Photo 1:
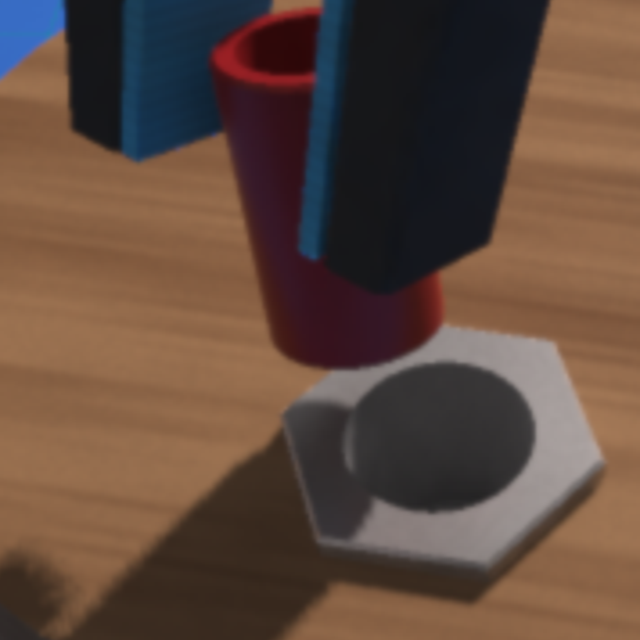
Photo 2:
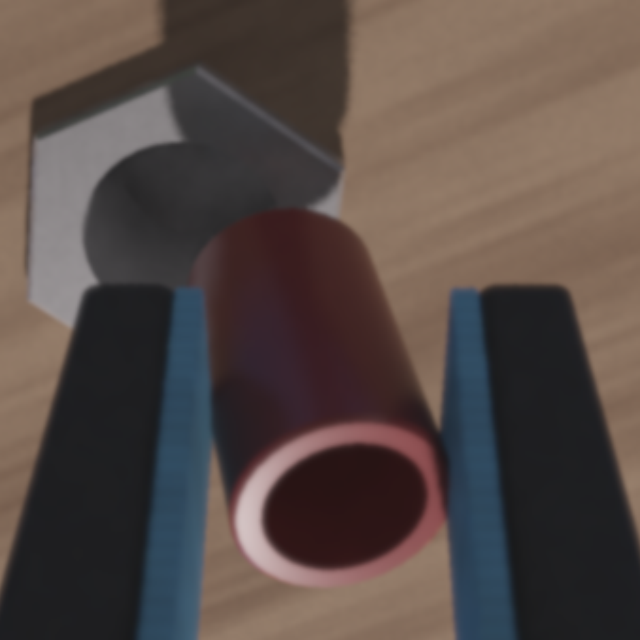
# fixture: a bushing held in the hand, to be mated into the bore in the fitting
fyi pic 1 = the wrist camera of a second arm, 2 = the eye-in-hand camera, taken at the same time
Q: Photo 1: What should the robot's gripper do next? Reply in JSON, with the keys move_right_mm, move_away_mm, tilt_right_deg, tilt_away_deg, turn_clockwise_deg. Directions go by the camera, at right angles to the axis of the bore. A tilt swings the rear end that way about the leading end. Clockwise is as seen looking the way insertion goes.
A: {"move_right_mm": 4.9, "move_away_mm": -6.3, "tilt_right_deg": -1, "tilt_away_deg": -16, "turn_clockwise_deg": 0}
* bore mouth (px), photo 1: (439, 435)
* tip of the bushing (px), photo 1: (357, 320)
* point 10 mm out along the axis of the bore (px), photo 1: (427, 355)
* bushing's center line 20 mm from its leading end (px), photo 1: (314, 86)
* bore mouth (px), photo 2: (182, 237)
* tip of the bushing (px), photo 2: (281, 289)
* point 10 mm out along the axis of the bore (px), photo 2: (170, 289)
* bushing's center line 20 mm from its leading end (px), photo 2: (334, 472)
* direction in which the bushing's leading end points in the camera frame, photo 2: [-0.19, -0.52, 0.83]
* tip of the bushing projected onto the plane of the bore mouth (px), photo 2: (284, 246)
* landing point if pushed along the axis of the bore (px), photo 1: (370, 386)
